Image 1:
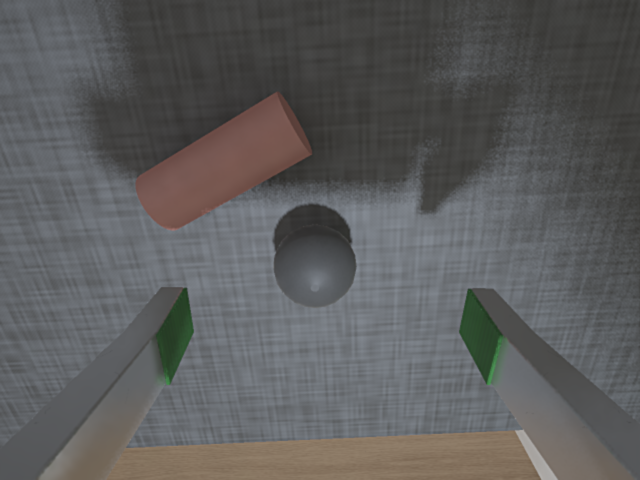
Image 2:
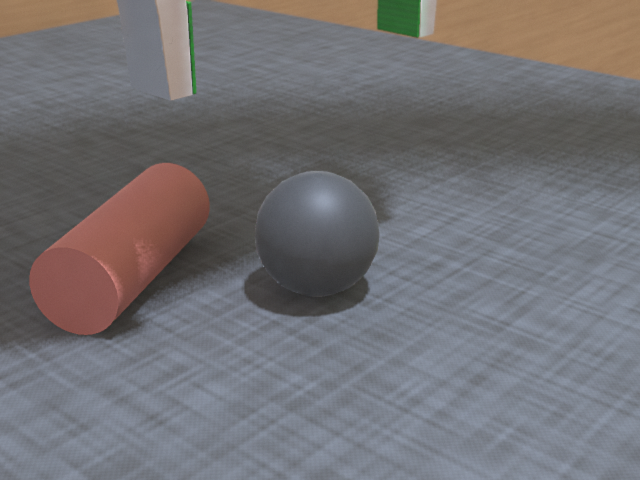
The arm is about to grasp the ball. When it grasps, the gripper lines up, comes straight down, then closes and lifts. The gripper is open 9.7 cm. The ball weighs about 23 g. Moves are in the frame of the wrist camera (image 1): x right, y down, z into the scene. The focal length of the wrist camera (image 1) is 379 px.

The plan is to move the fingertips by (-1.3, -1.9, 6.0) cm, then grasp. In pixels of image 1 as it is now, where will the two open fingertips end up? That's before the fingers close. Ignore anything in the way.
(205, 250) and (393, 251)

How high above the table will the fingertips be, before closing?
1.4 cm

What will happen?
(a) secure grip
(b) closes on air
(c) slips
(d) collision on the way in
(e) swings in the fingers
a
